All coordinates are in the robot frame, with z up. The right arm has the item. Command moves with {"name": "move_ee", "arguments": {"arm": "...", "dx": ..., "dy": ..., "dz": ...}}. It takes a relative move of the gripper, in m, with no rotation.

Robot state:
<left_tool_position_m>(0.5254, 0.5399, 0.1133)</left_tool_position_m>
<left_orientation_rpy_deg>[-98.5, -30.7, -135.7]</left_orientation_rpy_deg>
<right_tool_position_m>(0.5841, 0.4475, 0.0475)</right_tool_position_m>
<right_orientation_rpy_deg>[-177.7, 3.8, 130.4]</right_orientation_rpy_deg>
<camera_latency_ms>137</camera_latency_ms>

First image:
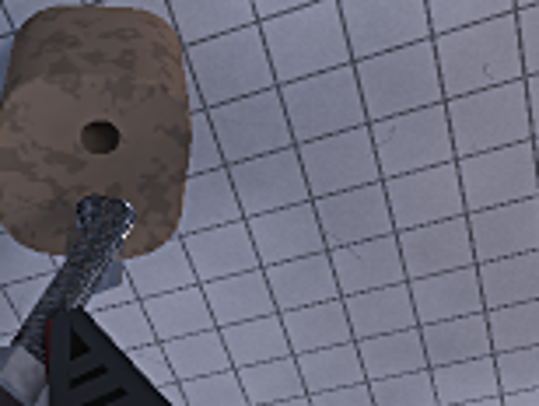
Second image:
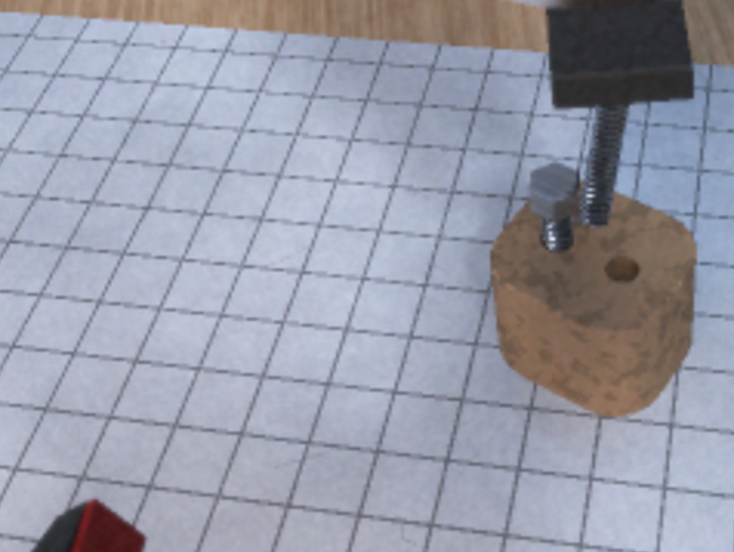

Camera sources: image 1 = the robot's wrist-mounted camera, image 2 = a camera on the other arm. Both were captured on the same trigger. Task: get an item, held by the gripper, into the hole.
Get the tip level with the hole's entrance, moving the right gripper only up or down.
{"name": "move_ee", "arguments": {"arm": "right", "dx": 0.0000, "dy": 0.0000, "dz": -0.0149}}
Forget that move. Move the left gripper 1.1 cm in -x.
{"name": "move_ee", "arguments": {"arm": "left", "dx": -0.0110, "dy": 0.0000, "dz": 0.0000}}
